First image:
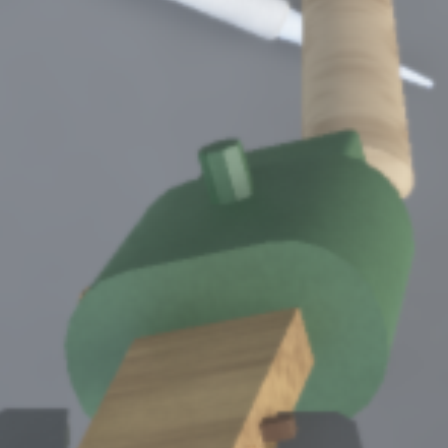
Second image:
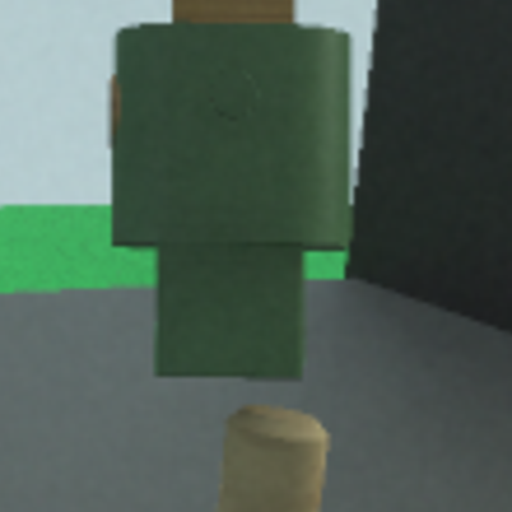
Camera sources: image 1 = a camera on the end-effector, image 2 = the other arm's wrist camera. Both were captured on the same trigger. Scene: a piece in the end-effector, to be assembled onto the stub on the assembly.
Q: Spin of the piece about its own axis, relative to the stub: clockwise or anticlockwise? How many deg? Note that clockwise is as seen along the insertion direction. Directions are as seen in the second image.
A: Anticlockwise, 20 degrees
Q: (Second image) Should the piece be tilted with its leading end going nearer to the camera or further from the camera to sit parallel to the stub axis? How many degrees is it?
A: Further, 13 degrees
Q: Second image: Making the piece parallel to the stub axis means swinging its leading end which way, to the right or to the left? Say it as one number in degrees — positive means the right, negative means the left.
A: -5
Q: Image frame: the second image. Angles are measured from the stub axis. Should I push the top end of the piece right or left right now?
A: Right
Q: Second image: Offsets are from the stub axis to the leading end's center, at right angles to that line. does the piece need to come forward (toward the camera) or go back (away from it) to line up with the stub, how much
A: forward, 2.0 mm
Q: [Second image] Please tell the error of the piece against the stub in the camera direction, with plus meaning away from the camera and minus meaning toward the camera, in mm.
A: +2.0 mm
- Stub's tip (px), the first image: [357, 186]
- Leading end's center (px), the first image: [296, 198]
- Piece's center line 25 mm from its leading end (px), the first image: [256, 281]
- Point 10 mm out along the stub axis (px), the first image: [360, 234]
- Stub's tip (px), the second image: [279, 412]
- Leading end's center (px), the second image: [228, 376]
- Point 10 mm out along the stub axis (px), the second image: [288, 332]
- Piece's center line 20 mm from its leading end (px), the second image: [231, 210]
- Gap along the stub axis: 3.2 mm
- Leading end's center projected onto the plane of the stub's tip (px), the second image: [225, 402]
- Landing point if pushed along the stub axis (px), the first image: [296, 183]
